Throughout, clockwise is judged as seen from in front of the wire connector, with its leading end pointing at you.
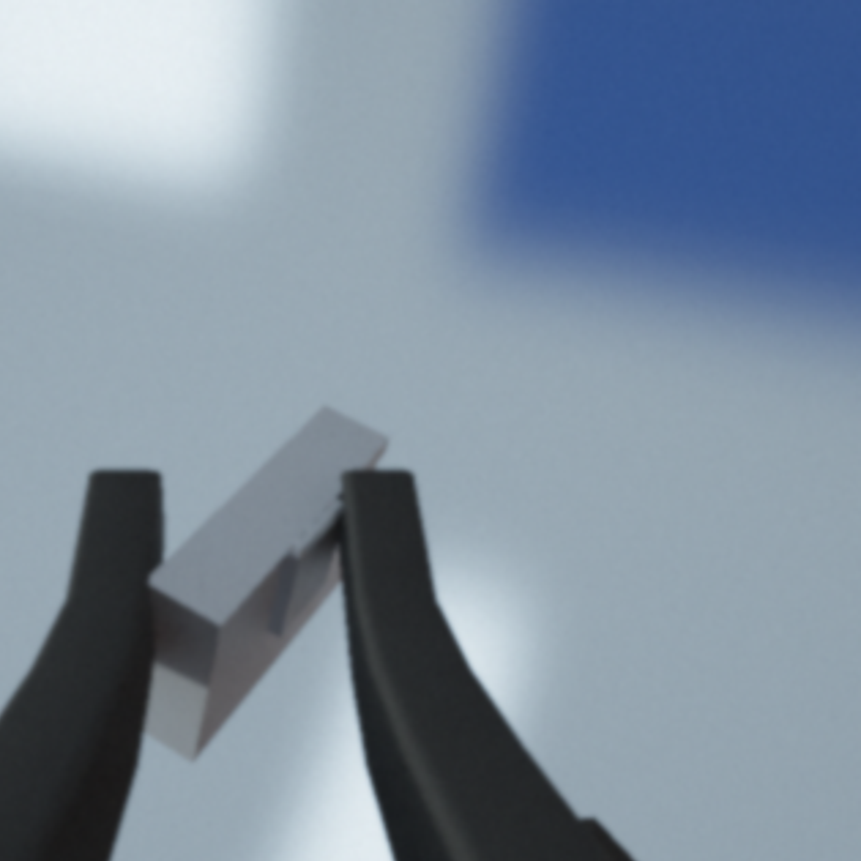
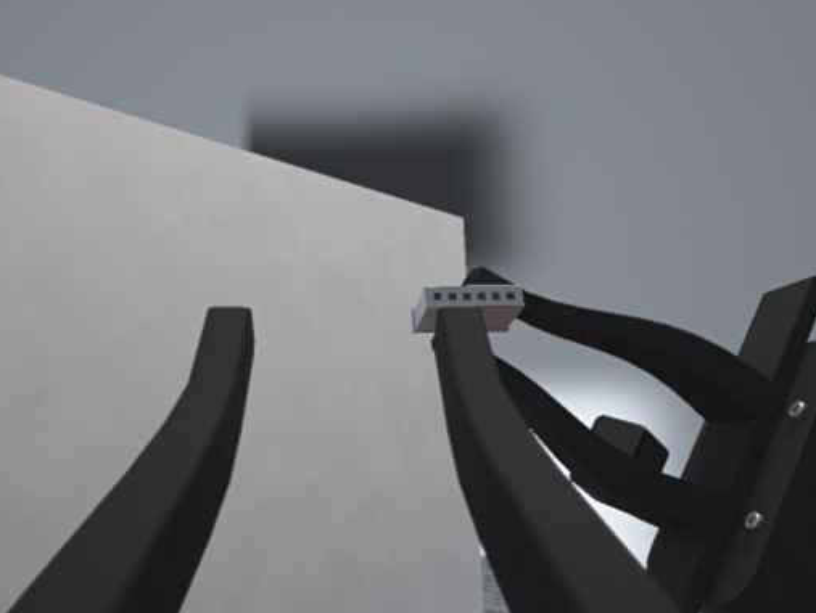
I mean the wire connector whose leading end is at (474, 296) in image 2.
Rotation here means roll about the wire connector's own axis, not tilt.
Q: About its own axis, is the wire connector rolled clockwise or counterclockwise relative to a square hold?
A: Counterclockwise
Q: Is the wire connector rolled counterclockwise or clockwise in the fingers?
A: Counterclockwise
